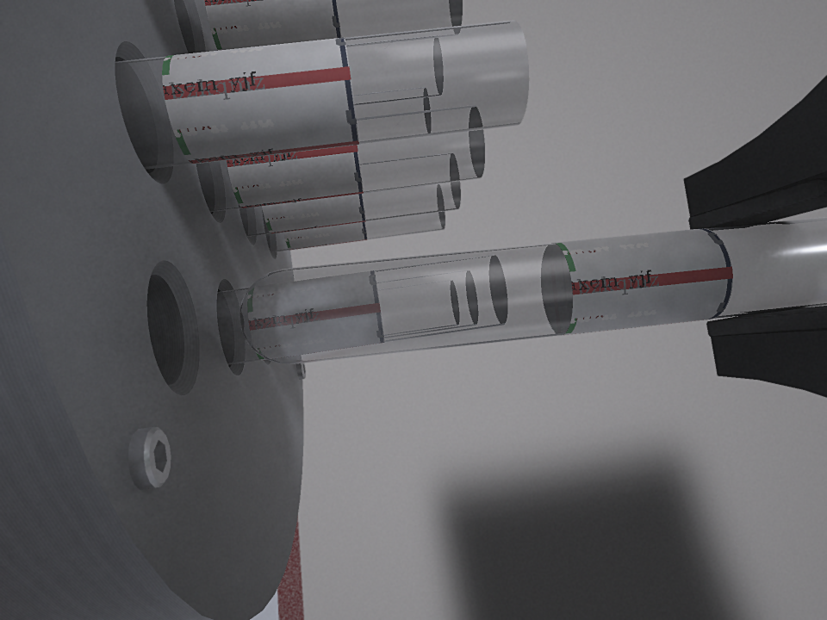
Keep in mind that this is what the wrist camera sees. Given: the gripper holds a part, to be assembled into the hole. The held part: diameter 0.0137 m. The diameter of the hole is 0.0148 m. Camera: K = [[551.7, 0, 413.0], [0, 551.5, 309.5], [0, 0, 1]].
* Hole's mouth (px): (176, 327)
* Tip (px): (241, 321)
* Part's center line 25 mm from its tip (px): (415, 303)
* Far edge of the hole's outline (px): (194, 325)
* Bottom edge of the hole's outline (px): (184, 382)
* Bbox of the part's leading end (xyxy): [239, 311, 244, 330]
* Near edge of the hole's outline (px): (154, 330)
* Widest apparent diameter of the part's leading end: 19 px
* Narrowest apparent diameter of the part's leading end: 5 px
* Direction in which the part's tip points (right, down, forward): [-0.99, 0.10, -0.07]
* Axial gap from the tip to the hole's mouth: 7.6 mm
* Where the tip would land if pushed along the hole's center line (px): (187, 328)
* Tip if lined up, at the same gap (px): (233, 319)
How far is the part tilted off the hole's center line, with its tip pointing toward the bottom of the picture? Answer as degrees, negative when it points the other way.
-2
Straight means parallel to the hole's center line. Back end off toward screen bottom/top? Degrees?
Toward screen bottom, 2°
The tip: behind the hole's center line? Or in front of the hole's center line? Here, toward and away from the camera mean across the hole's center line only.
Behind
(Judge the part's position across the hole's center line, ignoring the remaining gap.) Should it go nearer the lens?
Yes
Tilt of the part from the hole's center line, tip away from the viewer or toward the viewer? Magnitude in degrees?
0°
